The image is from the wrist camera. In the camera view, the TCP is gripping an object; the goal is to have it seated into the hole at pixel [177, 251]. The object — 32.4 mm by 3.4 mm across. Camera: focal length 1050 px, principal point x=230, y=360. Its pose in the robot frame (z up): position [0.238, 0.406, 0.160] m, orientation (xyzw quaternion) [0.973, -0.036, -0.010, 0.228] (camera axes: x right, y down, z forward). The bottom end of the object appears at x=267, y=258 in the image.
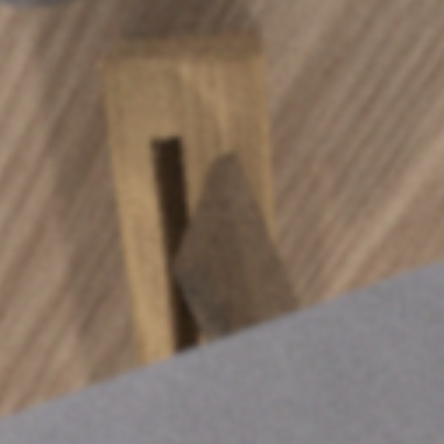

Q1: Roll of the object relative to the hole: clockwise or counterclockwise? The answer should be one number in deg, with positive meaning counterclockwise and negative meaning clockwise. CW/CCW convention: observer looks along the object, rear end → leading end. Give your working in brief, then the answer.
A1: Across its leading end, its midline runs from x=256, y=262 to x=279, y=254
Matched to the hole, that would run from x=255, y=258 to x=280, y=258
So it's rolled about 18° counterclockwise
Answer: 18
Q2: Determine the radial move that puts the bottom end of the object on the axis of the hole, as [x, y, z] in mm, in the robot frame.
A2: [-12.9, 0.7, 0.0]
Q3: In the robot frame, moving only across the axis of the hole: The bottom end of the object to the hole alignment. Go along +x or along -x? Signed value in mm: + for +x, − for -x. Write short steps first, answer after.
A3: Move right ≈ -12.9 mm, along [0.99, -0.11, 0.00]
Move farther from the camera ≈ 0.7 mm, along [-0.11, -0.99, 0.00]
x: -12.9 × 0.99 + 0.7 × -0.11 = -12.8 mm
Answer: -12.8
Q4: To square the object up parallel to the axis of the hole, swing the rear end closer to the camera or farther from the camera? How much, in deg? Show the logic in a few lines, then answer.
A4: If it were straight, the object would be seen about 21° from end-on
It's seen about 24° from end-on
Its rear end leans 24 - 21 = 3° farther from the camera, so its leading end points closer to the camera
Answer: closer, 3°
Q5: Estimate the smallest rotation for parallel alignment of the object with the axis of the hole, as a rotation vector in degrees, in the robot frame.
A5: [-3, 6, 0]
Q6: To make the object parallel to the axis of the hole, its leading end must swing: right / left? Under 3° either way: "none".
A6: left
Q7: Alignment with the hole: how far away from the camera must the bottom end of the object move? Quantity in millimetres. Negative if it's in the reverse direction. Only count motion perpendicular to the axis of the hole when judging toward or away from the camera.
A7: 0.7
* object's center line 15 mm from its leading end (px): x=259, y=305
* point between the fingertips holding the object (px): x=247, y=359
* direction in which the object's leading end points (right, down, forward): [0.11, -0.49, 0.86]
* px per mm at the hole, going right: 6.9
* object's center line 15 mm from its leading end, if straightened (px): x=271, y=300
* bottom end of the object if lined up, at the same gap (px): x=176, y=260
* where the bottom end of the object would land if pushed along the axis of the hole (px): x=267, y=249
